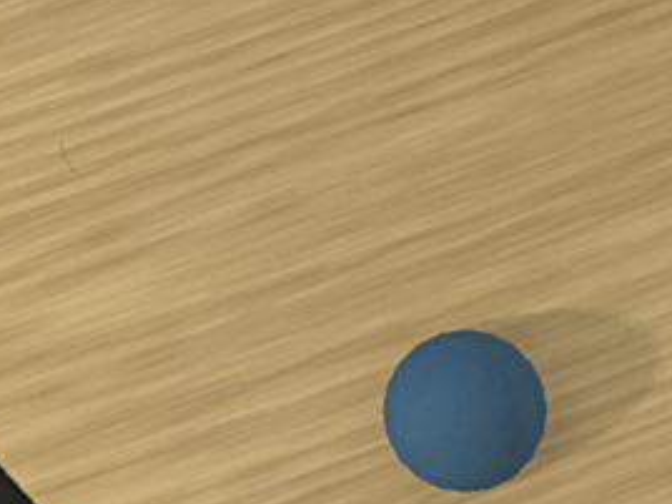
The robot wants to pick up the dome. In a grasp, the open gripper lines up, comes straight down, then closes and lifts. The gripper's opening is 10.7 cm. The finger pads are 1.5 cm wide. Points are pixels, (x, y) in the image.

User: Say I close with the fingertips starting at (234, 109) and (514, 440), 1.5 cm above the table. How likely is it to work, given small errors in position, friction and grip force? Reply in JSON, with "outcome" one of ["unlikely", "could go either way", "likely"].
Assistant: {"outcome": "unlikely"}
